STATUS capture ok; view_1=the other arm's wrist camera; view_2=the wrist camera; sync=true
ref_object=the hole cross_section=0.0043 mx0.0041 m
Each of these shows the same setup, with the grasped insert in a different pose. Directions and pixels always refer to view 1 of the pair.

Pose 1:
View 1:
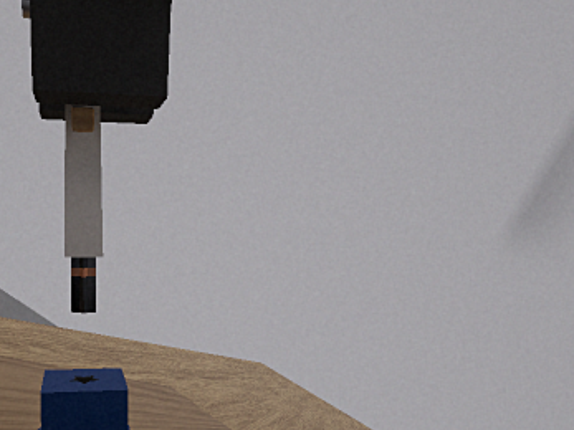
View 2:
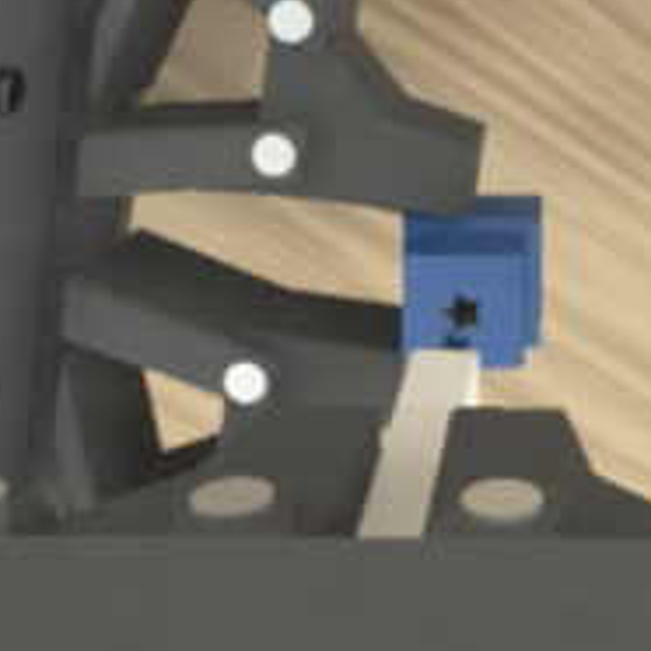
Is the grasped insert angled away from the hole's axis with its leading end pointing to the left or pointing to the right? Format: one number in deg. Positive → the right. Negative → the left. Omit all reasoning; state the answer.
0
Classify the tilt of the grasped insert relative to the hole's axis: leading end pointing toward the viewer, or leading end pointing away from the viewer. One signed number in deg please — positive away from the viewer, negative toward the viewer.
0
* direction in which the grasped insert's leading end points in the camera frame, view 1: [-0.02, 0.99, 0.15]

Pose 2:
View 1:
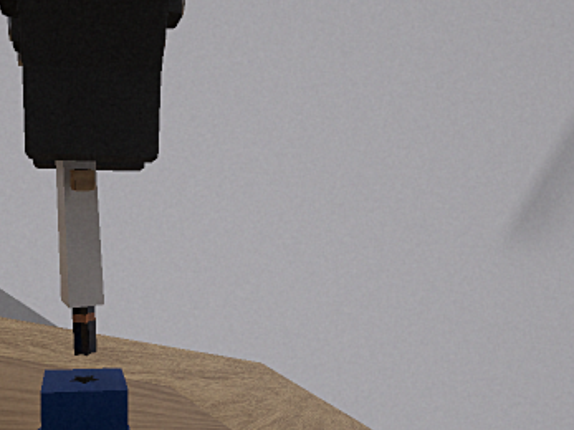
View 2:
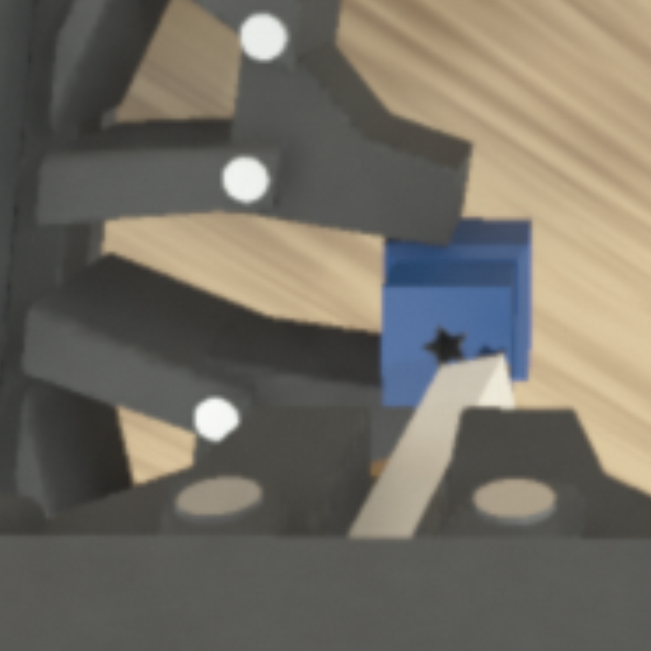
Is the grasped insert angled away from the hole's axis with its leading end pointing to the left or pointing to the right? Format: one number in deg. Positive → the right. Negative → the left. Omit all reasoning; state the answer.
2
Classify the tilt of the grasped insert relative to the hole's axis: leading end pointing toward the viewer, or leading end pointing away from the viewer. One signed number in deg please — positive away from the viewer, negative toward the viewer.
6
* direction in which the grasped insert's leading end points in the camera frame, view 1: [0.01, 0.97, 0.25]

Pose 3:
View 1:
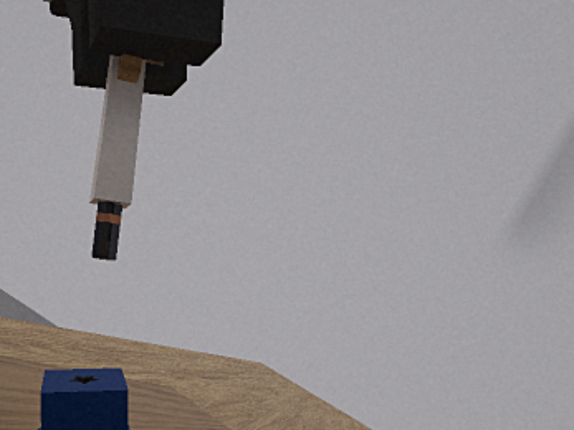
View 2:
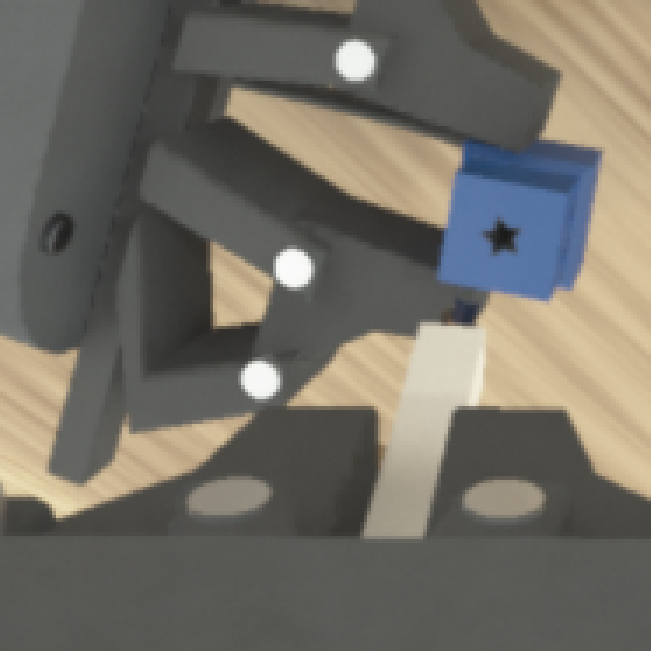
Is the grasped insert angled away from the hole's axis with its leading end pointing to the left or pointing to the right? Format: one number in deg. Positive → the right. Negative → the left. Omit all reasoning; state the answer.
-7
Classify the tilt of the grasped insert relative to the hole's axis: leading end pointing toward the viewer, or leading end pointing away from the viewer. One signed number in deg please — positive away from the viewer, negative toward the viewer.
-7
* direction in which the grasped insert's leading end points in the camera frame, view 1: [-0.12, 0.99, 0.00]

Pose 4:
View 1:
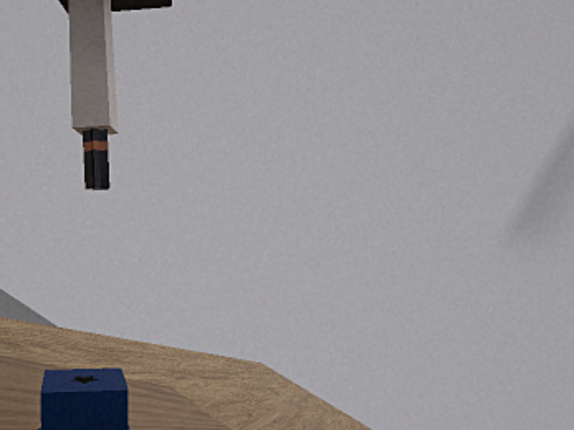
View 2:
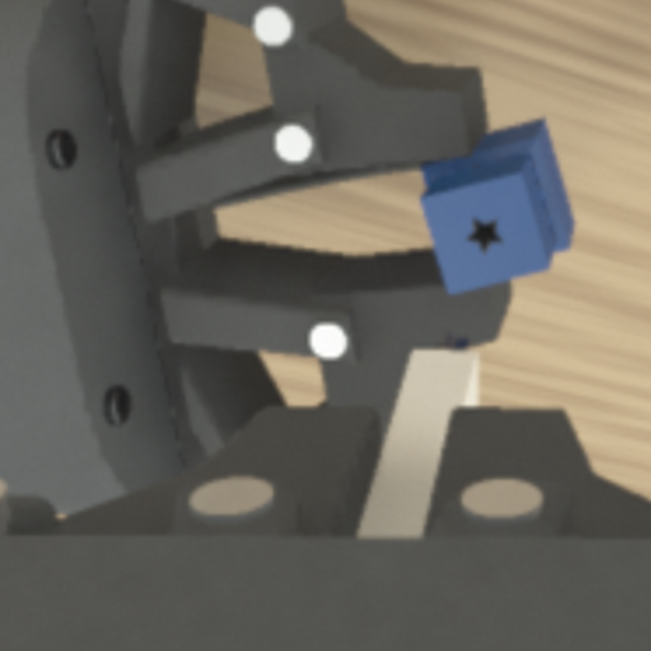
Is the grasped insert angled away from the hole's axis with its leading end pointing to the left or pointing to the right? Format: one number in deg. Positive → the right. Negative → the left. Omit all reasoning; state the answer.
2
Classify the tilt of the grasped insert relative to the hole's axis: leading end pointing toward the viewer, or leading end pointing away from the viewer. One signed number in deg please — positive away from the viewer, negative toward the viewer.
-4
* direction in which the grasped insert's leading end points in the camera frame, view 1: [0.03, 1.00, 0.08]

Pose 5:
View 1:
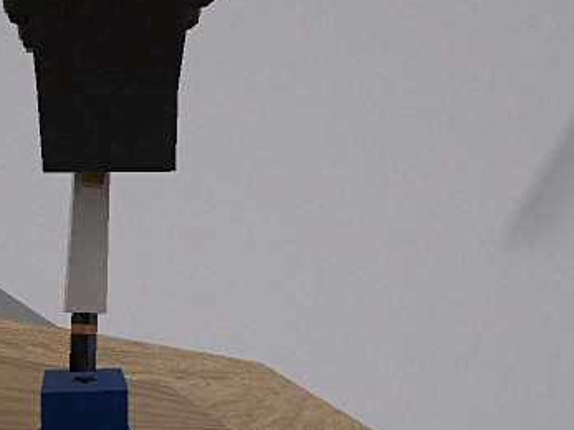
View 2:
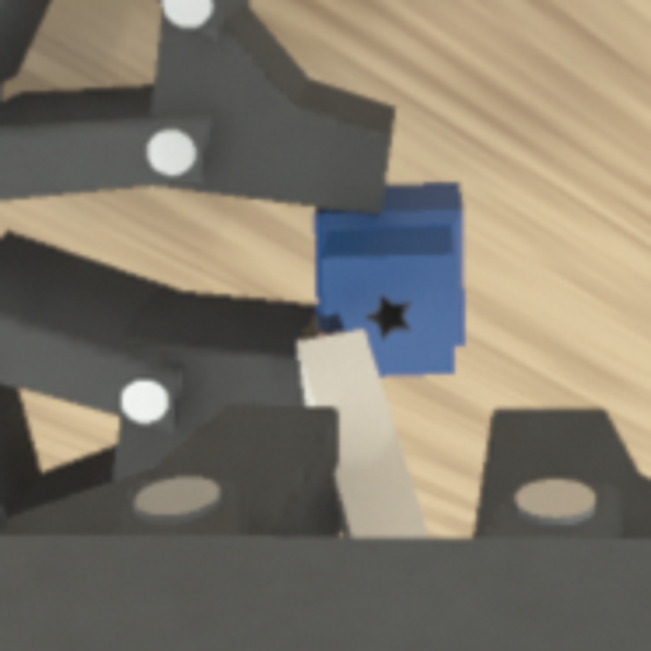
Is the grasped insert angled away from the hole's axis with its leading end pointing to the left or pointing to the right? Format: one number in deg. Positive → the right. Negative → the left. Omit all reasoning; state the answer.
-3
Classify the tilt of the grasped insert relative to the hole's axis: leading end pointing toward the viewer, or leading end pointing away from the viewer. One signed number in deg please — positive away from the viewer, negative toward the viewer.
-10
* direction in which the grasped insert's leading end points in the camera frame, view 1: [-0.04, 1.00, -0.04]
